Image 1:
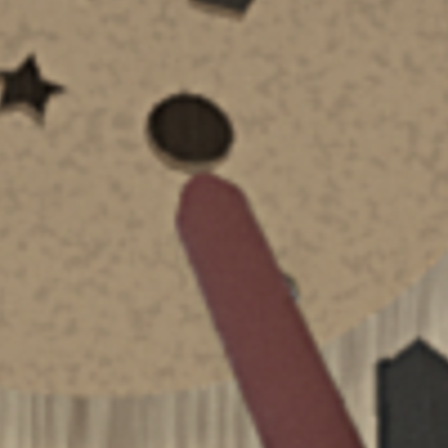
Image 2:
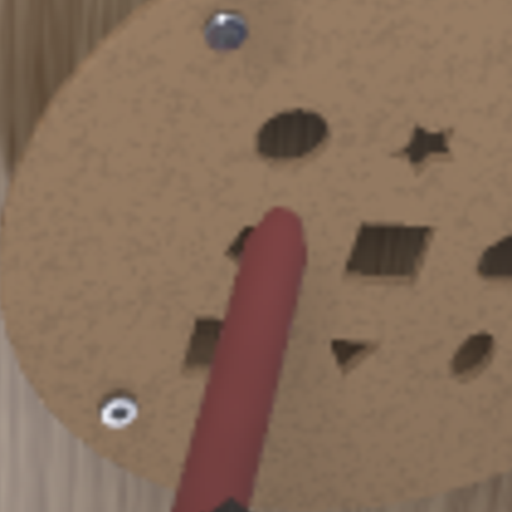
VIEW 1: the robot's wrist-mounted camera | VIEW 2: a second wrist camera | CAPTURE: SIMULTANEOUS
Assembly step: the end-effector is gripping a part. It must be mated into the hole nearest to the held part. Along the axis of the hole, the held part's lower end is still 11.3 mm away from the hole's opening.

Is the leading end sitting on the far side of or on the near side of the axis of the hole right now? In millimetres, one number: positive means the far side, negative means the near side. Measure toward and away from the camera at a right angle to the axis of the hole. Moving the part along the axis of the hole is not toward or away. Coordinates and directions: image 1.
-2.2

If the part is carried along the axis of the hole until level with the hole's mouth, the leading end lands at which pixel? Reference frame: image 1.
(223, 124)

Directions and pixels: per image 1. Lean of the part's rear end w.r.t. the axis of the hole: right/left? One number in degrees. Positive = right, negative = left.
21

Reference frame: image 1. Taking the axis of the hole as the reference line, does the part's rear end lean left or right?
Right

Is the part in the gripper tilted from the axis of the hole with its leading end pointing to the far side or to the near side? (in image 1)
Far side

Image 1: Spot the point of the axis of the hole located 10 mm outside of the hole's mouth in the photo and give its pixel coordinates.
(169, 193)

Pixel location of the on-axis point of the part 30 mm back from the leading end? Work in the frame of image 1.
(283, 379)

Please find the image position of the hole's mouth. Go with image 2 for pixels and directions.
(292, 139)

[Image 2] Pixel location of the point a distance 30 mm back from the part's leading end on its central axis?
(223, 460)

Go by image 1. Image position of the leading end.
(202, 193)

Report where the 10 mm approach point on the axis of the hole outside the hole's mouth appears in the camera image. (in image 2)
(311, 200)

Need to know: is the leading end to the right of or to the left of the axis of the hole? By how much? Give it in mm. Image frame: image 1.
Right, 3.0 mm

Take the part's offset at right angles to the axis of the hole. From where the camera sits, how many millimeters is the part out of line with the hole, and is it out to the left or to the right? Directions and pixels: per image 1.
3.0 mm, to the right

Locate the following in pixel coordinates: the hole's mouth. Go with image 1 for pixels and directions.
(189, 133)

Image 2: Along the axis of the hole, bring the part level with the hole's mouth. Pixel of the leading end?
(263, 151)

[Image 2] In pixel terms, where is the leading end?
(283, 220)
